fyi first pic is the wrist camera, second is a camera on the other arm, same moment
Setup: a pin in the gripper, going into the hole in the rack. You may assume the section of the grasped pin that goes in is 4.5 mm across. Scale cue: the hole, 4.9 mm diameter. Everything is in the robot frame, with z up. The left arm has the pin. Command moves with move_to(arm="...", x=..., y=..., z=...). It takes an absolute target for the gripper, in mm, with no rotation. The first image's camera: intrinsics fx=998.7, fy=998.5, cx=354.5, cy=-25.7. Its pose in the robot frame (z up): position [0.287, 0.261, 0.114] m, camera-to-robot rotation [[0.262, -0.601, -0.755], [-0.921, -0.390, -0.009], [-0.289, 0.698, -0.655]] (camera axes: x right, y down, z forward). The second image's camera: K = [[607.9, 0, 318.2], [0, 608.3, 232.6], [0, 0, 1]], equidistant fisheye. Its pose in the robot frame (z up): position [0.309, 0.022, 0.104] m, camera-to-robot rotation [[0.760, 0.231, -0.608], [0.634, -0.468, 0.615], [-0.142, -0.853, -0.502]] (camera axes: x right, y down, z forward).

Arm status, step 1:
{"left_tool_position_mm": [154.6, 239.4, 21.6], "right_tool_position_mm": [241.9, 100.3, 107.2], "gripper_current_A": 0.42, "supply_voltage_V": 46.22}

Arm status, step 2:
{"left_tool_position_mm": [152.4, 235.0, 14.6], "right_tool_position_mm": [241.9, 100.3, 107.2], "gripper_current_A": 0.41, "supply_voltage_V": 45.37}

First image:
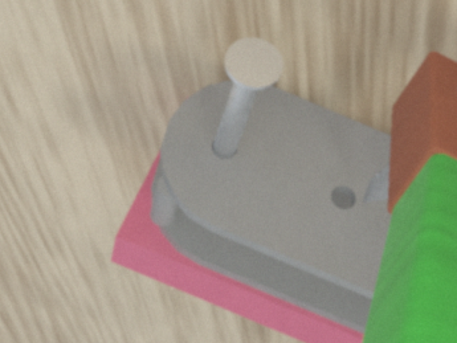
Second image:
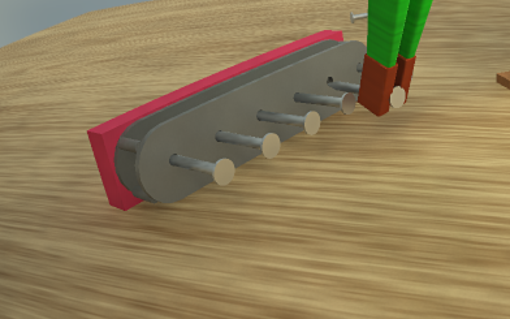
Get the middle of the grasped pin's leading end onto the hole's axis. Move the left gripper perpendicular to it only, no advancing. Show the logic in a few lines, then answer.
Now at [152.4, 235.0, 14.6]
Move by [0.0, 3.8, -0.1]
x: 152.4 + 0.0 = 152.4
y: 235.0 + 3.8 = 238.8
z: 14.6 - 0.1 = 14.5
Answer: move_to(arm="left", x=152.4, y=238.8, z=14.5)
